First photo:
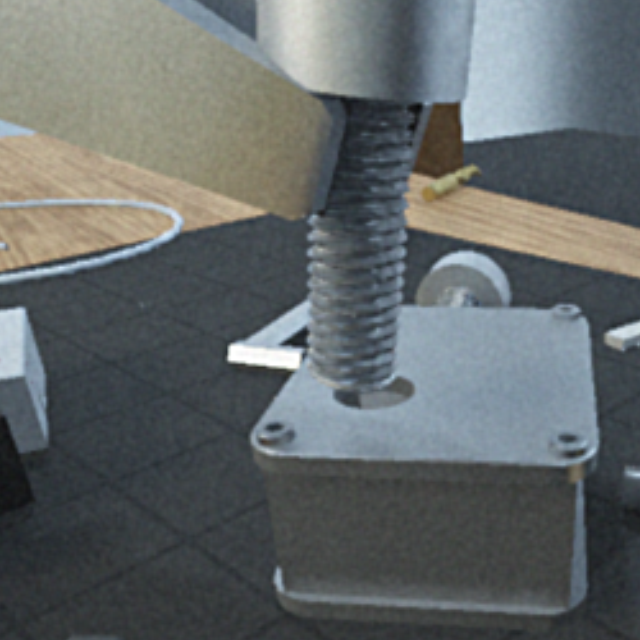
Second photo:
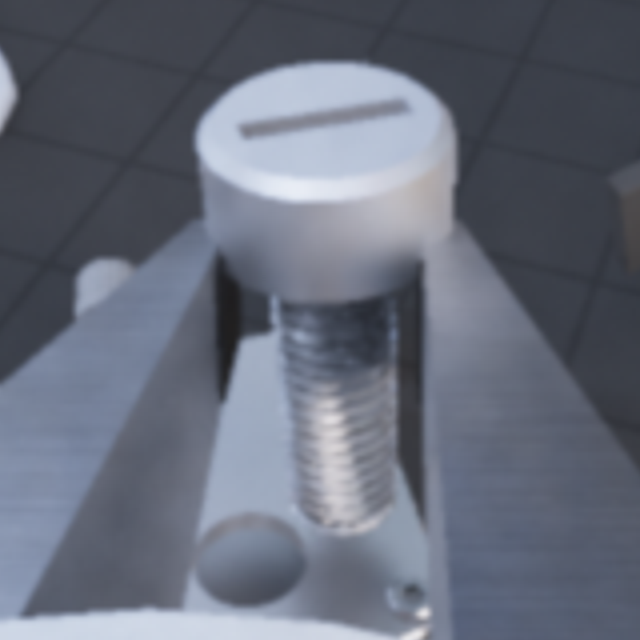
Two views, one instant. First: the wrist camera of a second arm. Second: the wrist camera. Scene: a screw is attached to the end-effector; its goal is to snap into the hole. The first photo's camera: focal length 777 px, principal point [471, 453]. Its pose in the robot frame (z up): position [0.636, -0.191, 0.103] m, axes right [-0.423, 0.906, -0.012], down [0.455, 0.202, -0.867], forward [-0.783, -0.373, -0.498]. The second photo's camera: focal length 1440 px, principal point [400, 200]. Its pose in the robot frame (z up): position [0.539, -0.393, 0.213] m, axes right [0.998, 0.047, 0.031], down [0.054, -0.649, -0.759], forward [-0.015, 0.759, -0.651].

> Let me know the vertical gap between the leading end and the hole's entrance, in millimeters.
10.0 mm
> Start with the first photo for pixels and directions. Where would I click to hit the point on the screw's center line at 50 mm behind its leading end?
[365, 60]
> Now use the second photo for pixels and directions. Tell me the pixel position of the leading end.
[343, 497]
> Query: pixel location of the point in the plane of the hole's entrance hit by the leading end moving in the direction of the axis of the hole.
[342, 539]
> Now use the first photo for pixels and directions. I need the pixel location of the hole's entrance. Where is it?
[374, 390]
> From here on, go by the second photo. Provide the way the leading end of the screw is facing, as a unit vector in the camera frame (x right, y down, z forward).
[0.01, 0.83, 0.55]
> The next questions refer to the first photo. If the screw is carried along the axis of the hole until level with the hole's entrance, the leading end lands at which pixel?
[357, 422]
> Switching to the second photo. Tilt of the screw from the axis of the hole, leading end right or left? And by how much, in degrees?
right, 2°
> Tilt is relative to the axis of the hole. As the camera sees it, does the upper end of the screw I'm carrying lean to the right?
No
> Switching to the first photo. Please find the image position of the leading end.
[352, 372]
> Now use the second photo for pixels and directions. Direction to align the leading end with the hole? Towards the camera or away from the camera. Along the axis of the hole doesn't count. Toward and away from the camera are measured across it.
towards
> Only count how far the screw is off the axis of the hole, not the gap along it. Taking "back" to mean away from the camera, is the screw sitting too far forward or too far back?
too far back
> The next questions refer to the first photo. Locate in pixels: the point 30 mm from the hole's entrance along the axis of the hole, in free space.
[362, 239]
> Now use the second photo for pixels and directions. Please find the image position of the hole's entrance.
[249, 558]
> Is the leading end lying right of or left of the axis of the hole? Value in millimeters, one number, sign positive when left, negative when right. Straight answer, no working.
-13.6
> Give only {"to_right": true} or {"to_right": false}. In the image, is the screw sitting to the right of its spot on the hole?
{"to_right": true}
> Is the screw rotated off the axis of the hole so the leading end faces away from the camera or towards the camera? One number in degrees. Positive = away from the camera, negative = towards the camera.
-7
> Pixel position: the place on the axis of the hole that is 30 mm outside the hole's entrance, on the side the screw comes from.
[241, 422]
